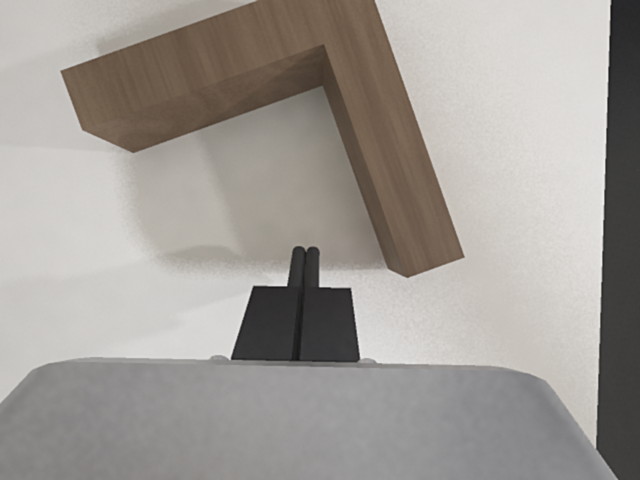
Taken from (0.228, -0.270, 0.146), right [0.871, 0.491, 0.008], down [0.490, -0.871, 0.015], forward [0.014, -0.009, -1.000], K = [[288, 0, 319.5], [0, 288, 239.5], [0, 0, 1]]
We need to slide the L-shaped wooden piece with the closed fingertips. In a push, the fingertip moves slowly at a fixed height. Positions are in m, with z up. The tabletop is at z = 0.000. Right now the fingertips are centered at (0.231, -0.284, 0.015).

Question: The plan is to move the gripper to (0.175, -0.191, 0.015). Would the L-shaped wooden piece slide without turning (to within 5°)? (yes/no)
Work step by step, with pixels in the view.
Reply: The push goes from (306, 265) to (299, 24).
In the view, it goes mostly up.
The center of mass is at (300, 110).
The push's line passes through the center of mass.
Pushing up, through the center of mass, slides it with almost no turn.
Answer: yes

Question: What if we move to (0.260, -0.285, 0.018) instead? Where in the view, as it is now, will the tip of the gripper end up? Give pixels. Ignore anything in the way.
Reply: (362, 301)
